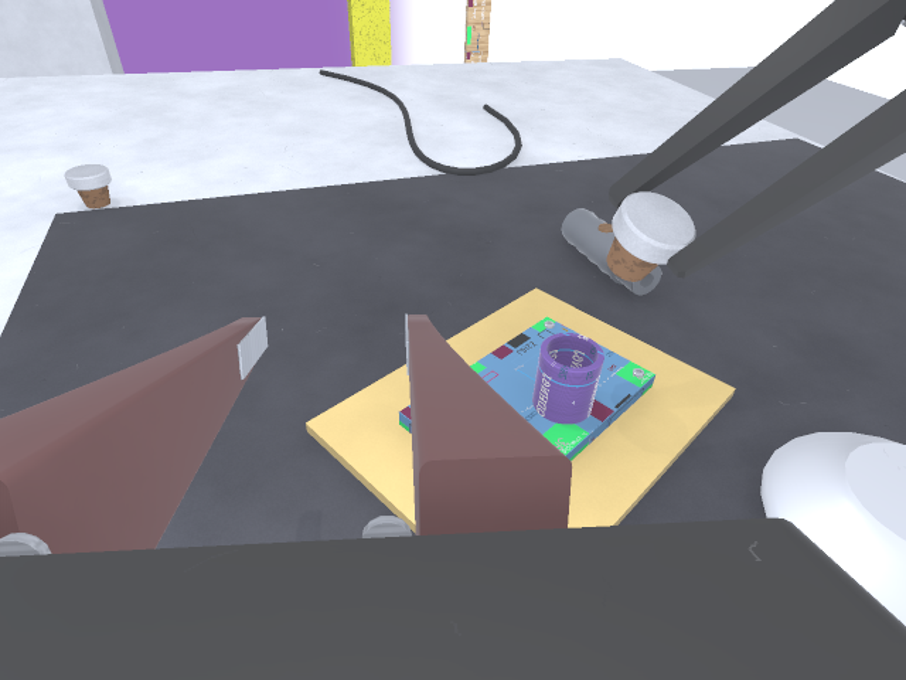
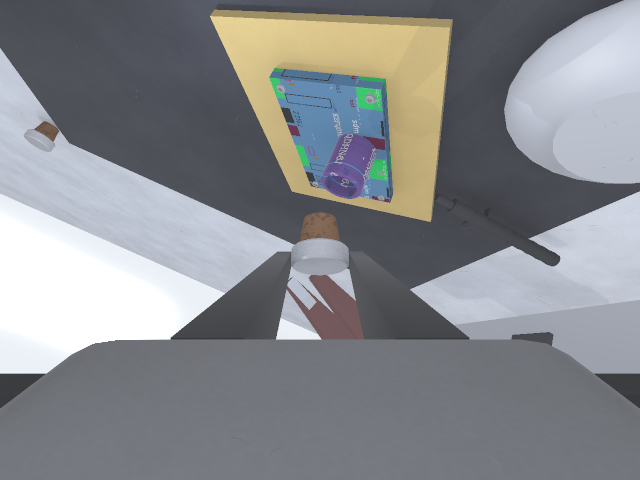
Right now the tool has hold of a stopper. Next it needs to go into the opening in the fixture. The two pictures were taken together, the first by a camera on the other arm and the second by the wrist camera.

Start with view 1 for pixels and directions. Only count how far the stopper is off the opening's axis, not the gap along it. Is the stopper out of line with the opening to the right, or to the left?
right
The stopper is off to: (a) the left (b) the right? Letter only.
b
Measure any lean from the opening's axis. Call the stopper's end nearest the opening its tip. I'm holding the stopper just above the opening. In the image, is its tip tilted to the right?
No
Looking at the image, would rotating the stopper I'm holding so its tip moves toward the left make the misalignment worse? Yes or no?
Yes
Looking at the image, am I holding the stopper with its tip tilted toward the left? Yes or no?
Yes
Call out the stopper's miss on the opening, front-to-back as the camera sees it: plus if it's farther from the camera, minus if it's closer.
+14.4 mm
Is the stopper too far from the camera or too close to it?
Too far from the camera, by 14.4 mm.
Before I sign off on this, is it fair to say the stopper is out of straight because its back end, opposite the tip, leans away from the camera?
No
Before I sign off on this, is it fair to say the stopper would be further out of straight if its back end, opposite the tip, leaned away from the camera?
No
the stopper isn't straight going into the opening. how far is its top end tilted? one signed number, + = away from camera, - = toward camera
-14°
